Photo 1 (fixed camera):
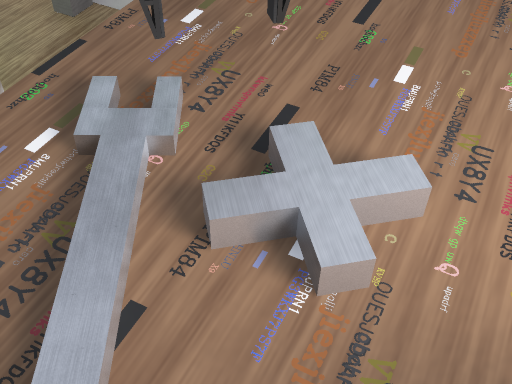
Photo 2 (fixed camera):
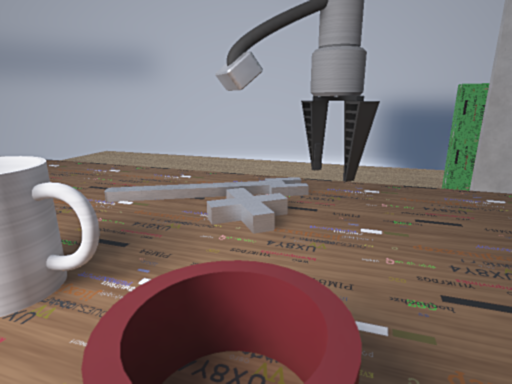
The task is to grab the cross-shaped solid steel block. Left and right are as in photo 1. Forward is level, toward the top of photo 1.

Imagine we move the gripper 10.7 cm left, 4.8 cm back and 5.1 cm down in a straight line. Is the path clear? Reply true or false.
false
